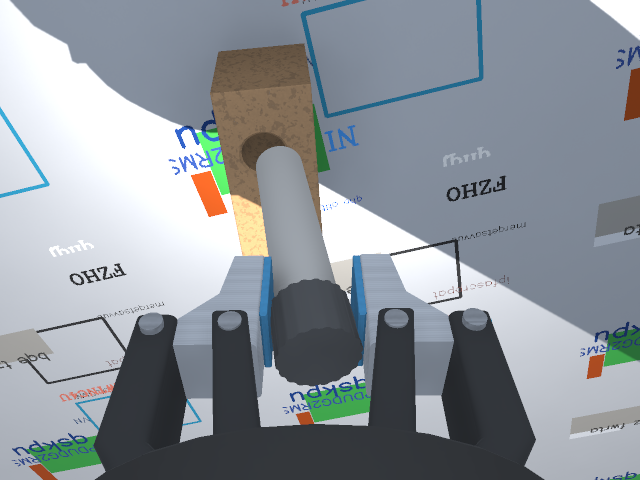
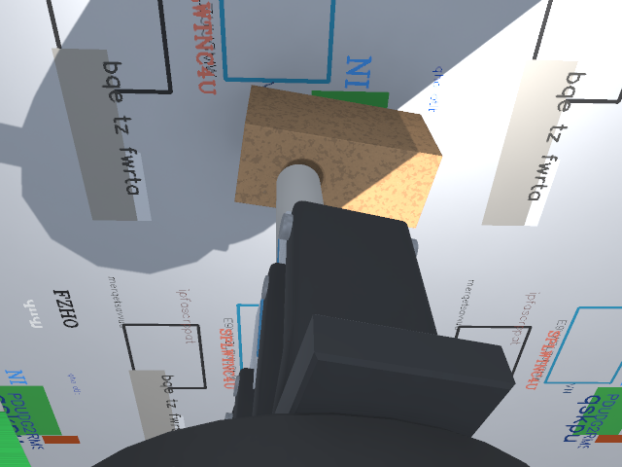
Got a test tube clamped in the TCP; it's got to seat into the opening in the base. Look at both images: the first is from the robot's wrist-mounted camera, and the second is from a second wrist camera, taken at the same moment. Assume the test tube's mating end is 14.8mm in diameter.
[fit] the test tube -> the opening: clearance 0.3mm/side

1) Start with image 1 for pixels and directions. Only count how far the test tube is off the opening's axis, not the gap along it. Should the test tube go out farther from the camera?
Yes
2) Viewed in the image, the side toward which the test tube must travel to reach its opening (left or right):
Left
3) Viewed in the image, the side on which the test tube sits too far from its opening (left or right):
Right
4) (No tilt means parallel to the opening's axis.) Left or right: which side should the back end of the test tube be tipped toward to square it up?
Left
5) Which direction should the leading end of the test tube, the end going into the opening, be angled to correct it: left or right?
right
